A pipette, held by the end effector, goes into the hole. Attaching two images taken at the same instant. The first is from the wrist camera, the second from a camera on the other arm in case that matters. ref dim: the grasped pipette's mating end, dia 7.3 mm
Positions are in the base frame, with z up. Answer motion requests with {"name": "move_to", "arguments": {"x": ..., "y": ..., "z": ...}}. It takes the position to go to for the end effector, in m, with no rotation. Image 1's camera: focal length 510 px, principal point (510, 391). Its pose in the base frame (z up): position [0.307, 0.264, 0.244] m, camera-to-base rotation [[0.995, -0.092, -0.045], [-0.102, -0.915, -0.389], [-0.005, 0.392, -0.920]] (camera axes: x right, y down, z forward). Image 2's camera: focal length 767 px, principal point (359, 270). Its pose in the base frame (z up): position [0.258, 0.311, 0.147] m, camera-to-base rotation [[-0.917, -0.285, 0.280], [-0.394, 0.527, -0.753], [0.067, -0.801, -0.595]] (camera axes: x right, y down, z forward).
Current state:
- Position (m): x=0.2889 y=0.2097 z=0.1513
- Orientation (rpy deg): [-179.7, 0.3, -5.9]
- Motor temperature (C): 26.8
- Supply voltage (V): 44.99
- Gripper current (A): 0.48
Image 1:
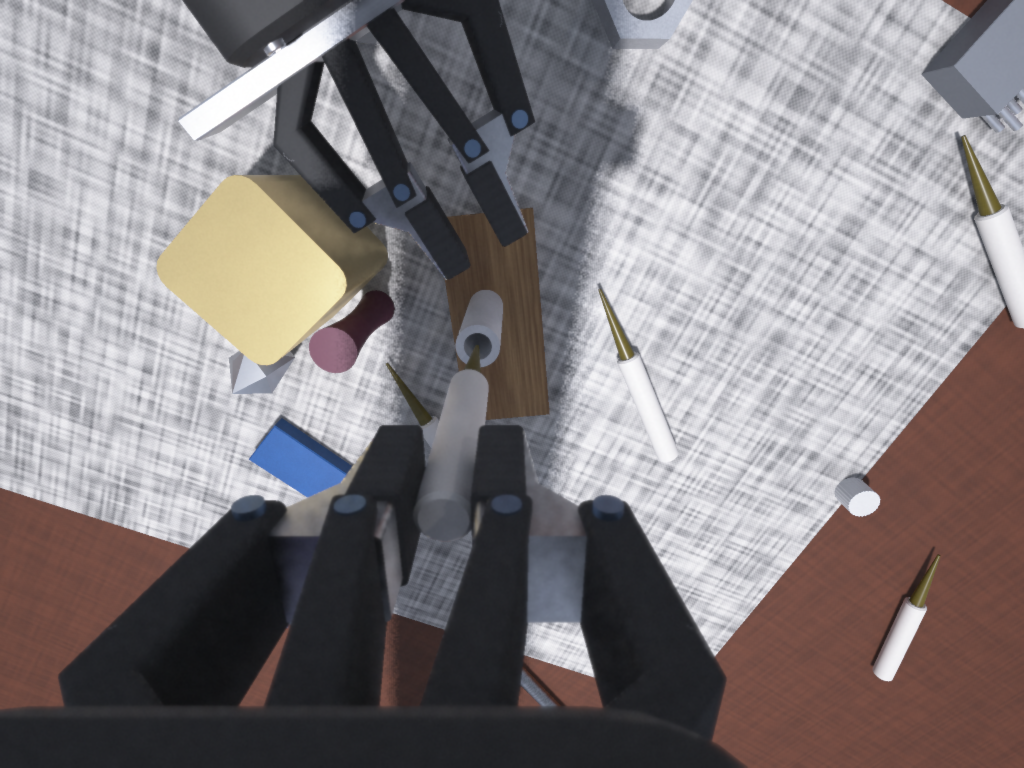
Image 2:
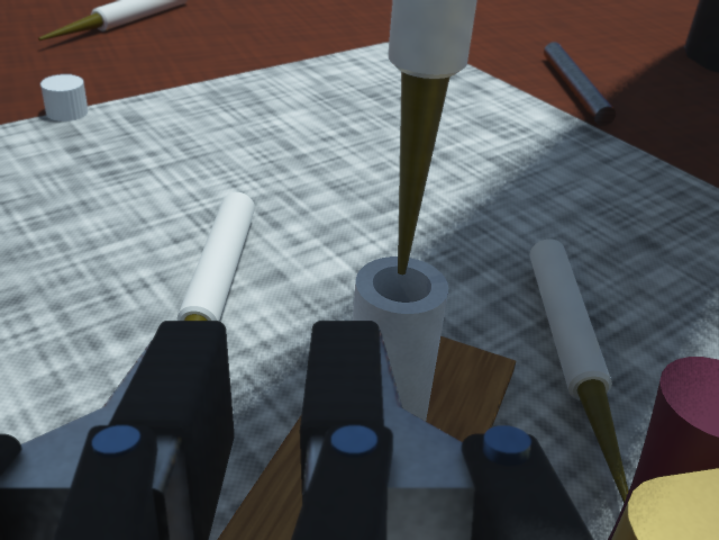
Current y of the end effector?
0.2097 m
